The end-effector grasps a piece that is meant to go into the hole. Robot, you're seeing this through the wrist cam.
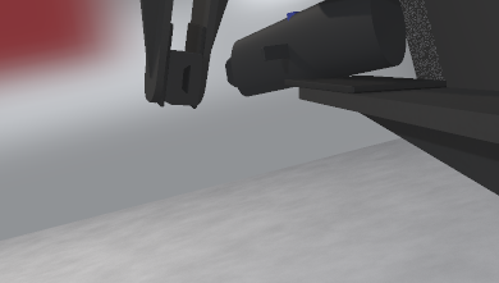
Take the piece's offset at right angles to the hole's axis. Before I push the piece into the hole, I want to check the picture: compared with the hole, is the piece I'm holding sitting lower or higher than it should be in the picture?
higher

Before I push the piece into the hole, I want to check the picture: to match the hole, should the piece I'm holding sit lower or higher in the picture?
lower

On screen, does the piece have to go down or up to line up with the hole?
Down

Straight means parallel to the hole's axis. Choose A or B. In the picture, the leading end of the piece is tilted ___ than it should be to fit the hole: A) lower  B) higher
A

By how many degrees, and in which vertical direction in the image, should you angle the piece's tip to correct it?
10.6° up

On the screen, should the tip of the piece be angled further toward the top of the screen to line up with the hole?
Yes

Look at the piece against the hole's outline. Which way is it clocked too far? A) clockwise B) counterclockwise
B

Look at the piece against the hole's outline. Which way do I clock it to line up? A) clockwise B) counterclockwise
A

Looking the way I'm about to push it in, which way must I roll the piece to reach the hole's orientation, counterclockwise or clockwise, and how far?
Clockwise, 11.5°.

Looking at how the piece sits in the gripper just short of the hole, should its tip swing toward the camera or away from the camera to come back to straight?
Its tip should swing 3.2° toward the camera.

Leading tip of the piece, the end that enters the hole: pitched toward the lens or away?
Away

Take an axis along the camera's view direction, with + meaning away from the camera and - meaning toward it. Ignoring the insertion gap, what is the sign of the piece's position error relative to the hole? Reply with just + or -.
+

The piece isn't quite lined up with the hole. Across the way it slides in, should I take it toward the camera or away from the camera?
toward

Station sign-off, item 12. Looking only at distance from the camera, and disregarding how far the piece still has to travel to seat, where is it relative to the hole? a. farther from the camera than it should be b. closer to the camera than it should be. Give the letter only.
a
